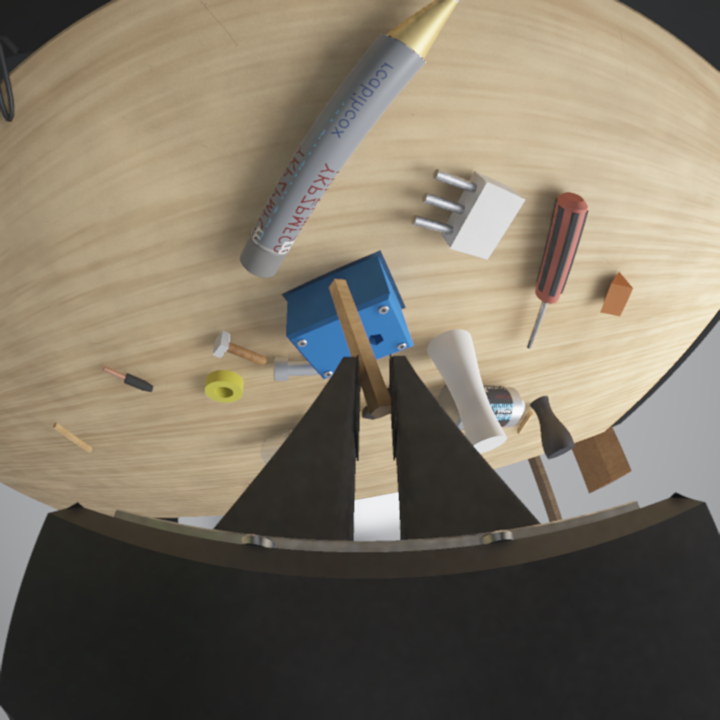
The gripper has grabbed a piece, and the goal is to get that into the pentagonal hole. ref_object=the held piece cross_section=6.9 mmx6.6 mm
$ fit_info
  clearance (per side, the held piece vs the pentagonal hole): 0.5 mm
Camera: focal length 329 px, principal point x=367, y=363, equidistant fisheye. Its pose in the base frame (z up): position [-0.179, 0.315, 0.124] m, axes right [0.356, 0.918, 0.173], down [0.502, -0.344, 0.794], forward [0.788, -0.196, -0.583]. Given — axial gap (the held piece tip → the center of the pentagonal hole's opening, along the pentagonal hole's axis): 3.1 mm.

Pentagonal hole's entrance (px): x=375, y=339
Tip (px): x=338, y=285
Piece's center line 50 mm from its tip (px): x=374, y=388
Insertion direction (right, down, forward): [-0.15, -0.76, 0.64]
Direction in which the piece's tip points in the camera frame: [-0.27, -0.75, 0.60]
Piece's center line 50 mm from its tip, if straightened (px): x=353, y=390

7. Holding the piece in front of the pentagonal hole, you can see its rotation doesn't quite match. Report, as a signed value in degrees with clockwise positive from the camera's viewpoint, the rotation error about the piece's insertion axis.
+21 degrees

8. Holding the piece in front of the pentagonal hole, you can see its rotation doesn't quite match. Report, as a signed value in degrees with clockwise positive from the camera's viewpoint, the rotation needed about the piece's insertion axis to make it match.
-21 degrees

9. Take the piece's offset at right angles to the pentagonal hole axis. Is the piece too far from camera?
No

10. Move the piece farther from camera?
Yes

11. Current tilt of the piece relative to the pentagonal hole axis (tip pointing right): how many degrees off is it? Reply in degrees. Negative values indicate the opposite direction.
-7

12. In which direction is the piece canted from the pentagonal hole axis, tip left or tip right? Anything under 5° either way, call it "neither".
Left

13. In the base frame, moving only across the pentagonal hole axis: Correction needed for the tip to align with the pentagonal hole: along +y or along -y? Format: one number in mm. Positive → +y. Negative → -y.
1.5

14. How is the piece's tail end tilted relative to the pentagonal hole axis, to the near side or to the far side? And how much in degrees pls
Far side, 2°

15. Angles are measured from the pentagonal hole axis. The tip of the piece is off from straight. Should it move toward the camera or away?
away

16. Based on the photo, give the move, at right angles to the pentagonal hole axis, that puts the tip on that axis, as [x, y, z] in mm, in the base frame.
[38.9, 1.5, 2.8]

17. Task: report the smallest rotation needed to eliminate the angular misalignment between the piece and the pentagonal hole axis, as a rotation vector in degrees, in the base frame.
[6, -4, 0]

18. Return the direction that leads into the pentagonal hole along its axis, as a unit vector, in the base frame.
[0.07, 0.00, -1.00]
